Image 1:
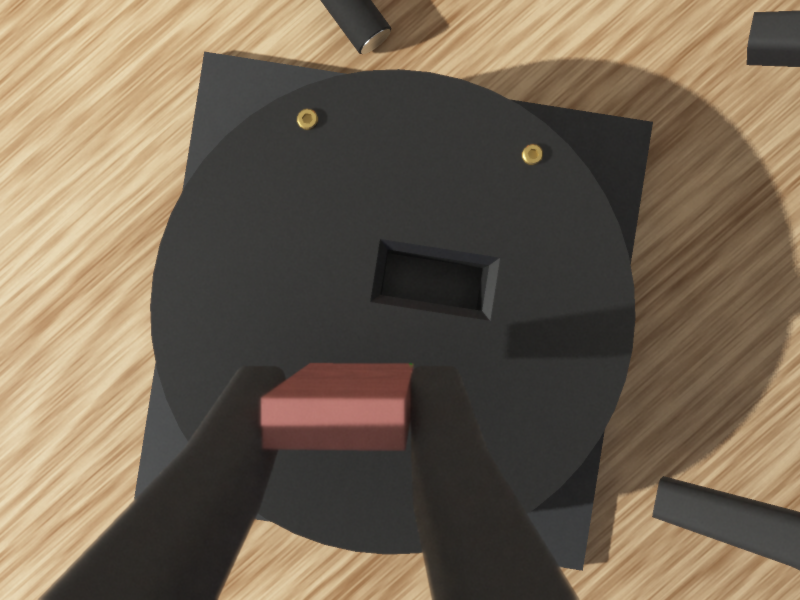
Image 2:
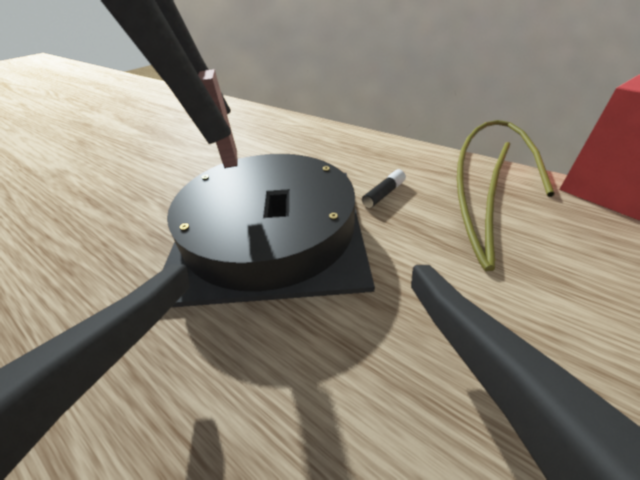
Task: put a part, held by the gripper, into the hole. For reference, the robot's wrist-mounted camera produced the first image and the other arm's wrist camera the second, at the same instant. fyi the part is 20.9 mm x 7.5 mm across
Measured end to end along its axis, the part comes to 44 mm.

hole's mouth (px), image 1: (435, 279)
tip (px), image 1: (361, 381)
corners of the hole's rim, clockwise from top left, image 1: (387, 248), (490, 264), (483, 310), (380, 294)
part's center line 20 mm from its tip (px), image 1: (350, 397)
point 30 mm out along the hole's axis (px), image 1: (442, 274)
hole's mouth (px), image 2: (277, 202)
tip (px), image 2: (231, 159)
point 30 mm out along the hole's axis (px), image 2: (269, 156)
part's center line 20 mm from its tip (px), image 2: (220, 124)
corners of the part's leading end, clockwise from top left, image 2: (225, 153), (237, 151), (237, 166), (224, 169)
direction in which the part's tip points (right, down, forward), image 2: [0.09, 0.76, 0.64]
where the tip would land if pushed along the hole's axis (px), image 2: (240, 194)
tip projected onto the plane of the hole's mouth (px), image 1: (366, 371)

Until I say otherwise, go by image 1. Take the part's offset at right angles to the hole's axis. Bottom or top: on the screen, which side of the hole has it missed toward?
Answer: bottom

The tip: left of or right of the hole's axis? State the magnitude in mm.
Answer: 16 mm left

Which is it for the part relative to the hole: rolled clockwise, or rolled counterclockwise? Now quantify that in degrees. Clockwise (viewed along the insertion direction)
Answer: 9° counterclockwise

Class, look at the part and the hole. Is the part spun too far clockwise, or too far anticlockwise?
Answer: anticlockwise

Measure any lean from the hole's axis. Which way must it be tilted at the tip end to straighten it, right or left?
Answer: left

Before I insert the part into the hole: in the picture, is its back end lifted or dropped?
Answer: Dropped

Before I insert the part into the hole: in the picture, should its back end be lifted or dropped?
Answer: Lifted
